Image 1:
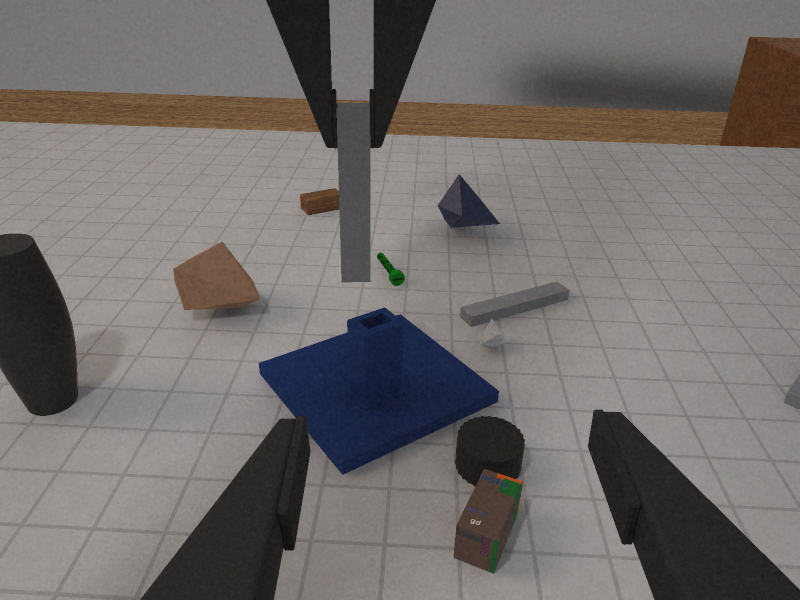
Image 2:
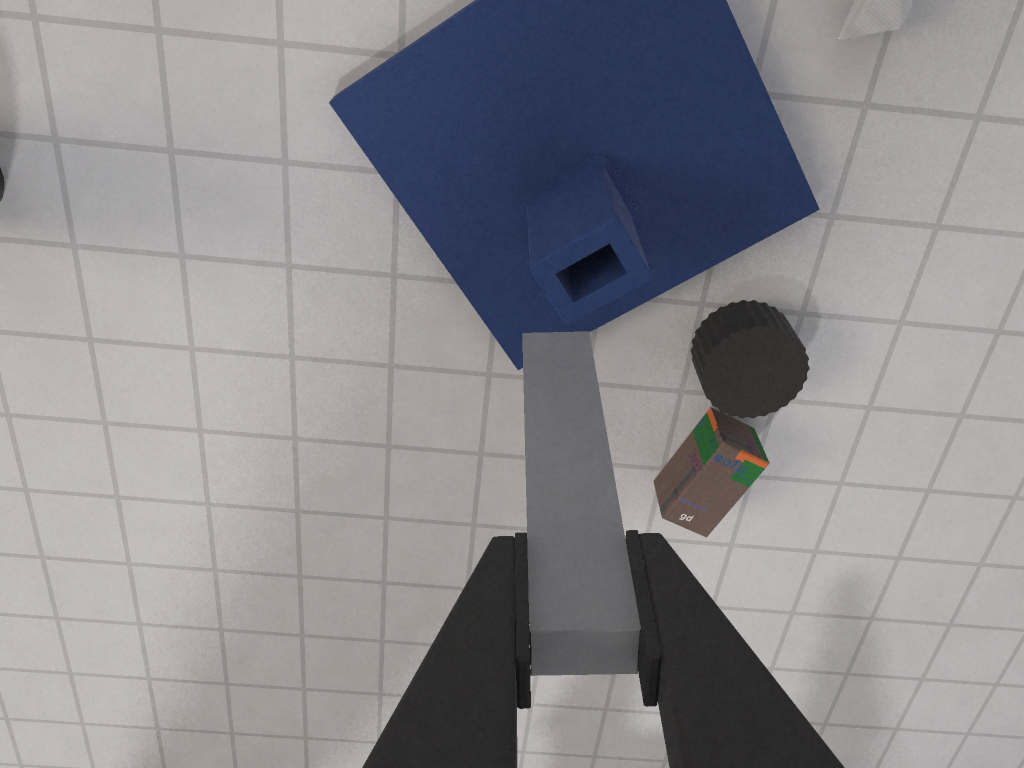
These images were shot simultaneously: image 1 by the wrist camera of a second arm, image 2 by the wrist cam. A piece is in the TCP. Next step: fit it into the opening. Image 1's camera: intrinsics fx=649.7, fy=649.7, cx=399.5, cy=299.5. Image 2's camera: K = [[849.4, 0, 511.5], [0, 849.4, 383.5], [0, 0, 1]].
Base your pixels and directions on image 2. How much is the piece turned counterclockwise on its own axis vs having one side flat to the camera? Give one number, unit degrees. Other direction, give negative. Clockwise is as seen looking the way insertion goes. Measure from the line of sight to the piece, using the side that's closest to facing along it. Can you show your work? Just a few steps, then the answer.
Across its tip, its midline runs from (522, 349) to (588, 348)
Square to the camera, that would run from (522, 352) to (588, 345)
So it's rolled about 5° clockwise
So: -5
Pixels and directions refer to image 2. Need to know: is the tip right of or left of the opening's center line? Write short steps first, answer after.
Tip at (555, 349), opening at (591, 273)
Gap along the axis ≈ 28.2 mm
Pushed straight in, it lands at (550, 293)
Its miss has a component of 43.0 px left
Scale that way ≈ 4.16 px/mm
Offset = 43.0 / 4.16 = 10.3 mm
So: left
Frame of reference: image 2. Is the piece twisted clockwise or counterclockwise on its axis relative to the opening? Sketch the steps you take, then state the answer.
Across its tip, its midline runs from (522, 349) to (588, 348)
Matched to the opening, that would run from (527, 364) to (584, 333)
So it's rolled about 30° clockwise
So: clockwise
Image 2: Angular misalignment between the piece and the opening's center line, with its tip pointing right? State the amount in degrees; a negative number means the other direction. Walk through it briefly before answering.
Tip at (555, 349)
50 mm back along its center line: (569, 492)
If it were straight, that would be at (569, 494)
The difference has a component of 0.5 px right
At about 6.11 px/mm, that's 0.5 / 6.11 = 0.1 mm
Its tail end leans asin(0.1 / 50) = 0° that way
So: 0
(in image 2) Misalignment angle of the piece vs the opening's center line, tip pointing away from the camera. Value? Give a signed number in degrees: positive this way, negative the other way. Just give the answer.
0
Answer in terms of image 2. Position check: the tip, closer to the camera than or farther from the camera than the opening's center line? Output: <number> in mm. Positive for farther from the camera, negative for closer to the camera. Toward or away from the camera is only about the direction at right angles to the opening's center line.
3.6
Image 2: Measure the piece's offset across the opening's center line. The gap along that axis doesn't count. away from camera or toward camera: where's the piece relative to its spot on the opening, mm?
away from camera, 3.6 mm
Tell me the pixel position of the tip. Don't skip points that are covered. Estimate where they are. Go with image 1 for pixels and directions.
(355, 278)
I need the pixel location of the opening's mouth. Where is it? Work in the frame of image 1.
(375, 320)
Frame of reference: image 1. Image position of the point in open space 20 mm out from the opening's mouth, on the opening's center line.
(375, 287)
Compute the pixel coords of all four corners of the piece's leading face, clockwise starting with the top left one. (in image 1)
(341, 274), (370, 274), (370, 282), (341, 282)
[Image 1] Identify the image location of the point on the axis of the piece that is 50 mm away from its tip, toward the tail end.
(354, 180)
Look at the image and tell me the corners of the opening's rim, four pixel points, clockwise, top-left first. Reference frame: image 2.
(555, 274), (609, 243), (627, 273), (573, 302)
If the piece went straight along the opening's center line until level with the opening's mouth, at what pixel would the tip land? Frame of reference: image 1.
(356, 326)
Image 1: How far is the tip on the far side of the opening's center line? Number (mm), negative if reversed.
-5.3
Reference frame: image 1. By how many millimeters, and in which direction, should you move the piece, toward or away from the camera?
5.3 mm away from the camera
